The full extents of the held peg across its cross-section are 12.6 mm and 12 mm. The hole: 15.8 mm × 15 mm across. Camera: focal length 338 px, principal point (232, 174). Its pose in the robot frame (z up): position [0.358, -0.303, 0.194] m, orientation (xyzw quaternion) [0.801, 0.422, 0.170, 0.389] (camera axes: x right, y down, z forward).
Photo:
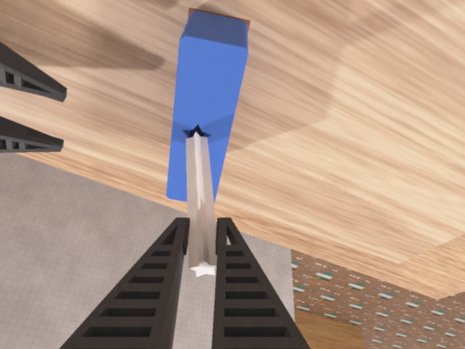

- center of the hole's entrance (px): (196, 136)
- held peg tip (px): (196, 140)
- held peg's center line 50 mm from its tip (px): (200, 203)
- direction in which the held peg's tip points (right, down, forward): [-0.11, -0.68, 0.73]
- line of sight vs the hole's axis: 35°
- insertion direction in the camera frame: [0.03, -0.66, 0.75]
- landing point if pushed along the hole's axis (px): (197, 138)

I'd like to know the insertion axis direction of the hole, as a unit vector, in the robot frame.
[0.11, -0.12, -0.99]

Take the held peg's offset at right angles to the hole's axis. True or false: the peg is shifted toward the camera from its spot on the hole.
False

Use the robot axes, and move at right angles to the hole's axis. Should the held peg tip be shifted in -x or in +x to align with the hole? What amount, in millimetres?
-x, 1.4 mm

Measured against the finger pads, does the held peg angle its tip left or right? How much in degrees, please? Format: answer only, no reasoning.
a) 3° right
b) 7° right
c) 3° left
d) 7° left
d

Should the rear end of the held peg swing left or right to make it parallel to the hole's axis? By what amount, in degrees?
left, 8°

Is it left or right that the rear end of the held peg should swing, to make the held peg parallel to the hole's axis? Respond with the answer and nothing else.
left

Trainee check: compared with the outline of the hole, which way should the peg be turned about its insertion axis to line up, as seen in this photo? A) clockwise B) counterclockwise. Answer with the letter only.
A
